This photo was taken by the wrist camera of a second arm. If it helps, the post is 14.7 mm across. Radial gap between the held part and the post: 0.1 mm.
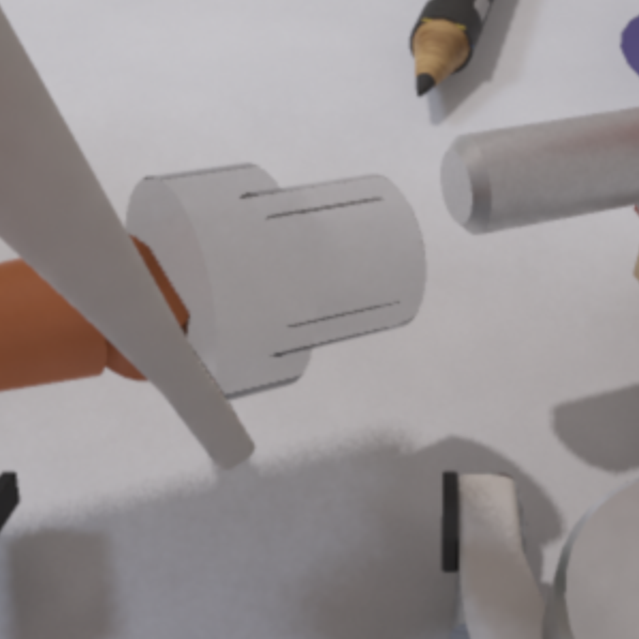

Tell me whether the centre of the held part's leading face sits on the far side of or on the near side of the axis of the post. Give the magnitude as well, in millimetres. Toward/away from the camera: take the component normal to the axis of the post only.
Near side, 1.5 mm
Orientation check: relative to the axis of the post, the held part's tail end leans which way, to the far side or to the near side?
Near side
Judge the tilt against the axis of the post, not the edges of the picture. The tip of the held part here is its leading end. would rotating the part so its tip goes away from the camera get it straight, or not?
no
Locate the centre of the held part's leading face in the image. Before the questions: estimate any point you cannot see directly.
(383, 250)
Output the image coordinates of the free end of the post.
(455, 187)
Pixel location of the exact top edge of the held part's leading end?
(369, 173)
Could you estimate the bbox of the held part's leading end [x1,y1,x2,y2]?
[344, 173, 427, 327]
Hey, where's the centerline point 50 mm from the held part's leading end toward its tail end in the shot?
(13, 324)
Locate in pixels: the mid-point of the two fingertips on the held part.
(166, 338)
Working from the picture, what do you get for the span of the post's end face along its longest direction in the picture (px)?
75 px
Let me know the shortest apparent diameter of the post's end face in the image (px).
30 px
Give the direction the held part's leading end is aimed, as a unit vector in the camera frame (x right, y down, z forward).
[0.83, -0.17, 0.53]
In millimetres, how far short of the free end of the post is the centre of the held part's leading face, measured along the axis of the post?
12.9 mm
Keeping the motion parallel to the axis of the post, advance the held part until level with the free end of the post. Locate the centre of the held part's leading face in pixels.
(468, 234)
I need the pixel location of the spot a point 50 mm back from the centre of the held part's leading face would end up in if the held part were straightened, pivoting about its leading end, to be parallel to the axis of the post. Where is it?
(3, 323)
